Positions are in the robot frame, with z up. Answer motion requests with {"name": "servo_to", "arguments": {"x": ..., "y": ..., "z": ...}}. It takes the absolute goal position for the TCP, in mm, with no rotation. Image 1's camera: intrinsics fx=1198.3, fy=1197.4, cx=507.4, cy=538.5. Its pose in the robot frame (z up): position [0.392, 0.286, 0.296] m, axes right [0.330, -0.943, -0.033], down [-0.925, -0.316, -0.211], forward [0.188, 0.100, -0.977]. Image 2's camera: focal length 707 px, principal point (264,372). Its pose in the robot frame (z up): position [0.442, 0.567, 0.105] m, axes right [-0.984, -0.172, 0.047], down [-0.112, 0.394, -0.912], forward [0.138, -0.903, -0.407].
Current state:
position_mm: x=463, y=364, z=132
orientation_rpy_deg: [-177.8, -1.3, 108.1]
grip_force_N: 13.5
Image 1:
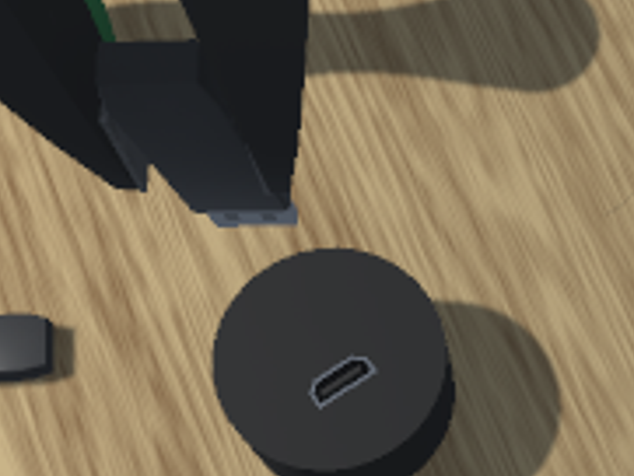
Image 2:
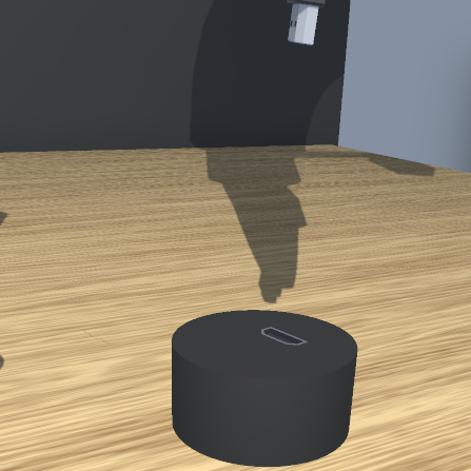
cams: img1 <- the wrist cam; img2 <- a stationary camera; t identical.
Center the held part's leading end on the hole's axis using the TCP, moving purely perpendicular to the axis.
{"name": "servo_to", "arguments": {"x": 463, "y": 364, "z": 132}}
